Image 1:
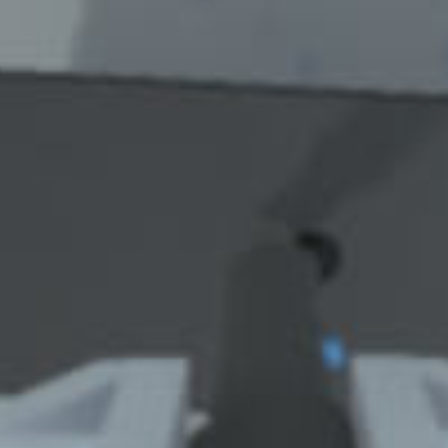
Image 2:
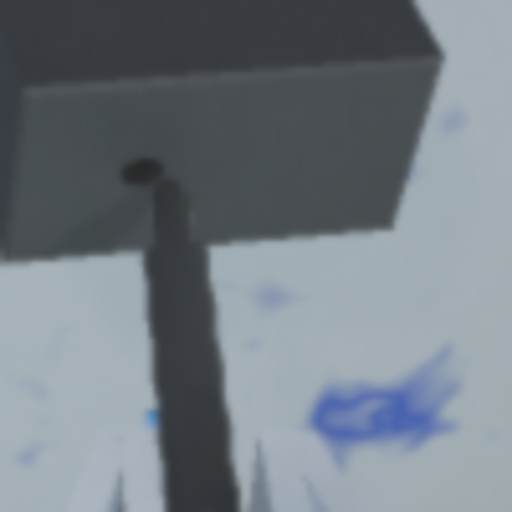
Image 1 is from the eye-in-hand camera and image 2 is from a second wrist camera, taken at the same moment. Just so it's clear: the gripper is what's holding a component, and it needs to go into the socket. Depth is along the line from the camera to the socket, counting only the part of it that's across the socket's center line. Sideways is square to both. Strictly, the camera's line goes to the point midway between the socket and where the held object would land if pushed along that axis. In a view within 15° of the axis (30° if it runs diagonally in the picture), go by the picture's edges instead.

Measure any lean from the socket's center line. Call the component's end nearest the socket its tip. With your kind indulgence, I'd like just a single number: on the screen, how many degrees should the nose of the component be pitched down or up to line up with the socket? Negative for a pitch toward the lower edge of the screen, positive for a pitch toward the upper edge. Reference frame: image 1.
-10°

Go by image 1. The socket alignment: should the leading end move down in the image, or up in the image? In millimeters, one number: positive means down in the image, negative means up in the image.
1.5

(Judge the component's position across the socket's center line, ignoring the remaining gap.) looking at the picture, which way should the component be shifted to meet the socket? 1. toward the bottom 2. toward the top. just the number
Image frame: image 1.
1

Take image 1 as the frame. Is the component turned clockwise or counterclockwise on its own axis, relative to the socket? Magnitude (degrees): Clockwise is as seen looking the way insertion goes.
15 degrees counterclockwise

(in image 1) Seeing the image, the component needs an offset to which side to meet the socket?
The right

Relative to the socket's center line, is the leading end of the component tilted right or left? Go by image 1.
Left

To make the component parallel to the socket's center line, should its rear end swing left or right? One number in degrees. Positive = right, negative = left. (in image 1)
-13
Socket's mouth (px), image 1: [309, 257]
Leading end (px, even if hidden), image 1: [268, 237]
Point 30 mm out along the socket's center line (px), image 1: [208, 267]
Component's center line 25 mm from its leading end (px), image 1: [269, 310]
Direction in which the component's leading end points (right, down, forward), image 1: [-0.01, -0.30, 0.96]
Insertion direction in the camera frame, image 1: [0.22, -0.12, 0.97]
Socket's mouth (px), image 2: [141, 173]
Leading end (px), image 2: [168, 184]
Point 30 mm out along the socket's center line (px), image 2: [220, 373]
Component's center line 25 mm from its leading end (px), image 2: [182, 318]
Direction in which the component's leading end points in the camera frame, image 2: [0.03, -0.64, 0.76]
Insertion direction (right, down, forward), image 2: [-0.19, -0.75, 0.63]
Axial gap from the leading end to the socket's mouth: 0.7 mm
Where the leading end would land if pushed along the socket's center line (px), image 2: [166, 179]
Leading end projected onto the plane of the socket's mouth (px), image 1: [271, 236]

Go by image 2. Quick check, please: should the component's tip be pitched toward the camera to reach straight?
Yes
